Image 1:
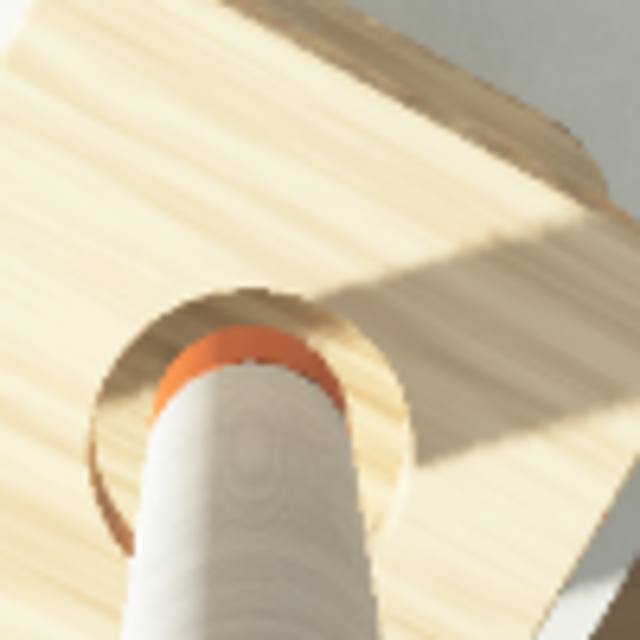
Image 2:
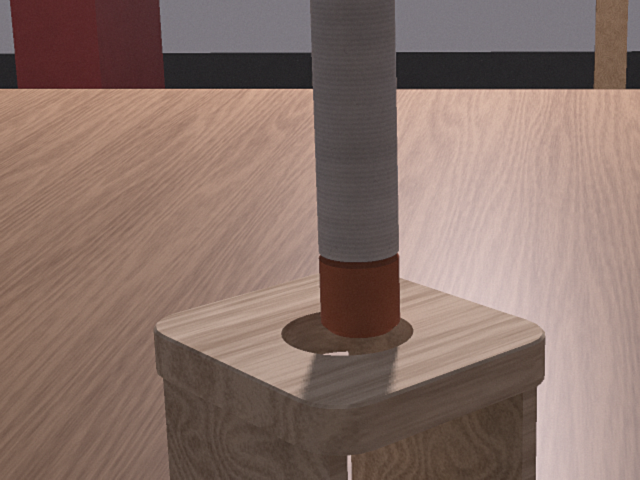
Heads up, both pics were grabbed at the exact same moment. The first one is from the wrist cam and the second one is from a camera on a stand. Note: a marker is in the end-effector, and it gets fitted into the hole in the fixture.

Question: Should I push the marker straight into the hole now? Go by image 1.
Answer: Yes. It's lined up and straight, so slide it straight in.
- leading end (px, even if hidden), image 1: (250, 422)
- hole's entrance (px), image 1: (250, 455)
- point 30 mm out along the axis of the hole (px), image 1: (248, 594)
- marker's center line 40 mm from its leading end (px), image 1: (251, 615)
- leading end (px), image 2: (360, 326)
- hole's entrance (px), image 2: (347, 331)
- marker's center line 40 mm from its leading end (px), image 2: (353, 49)
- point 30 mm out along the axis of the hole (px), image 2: (341, 128)
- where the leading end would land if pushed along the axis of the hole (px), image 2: (360, 333)
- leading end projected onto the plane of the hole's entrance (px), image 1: (250, 418)
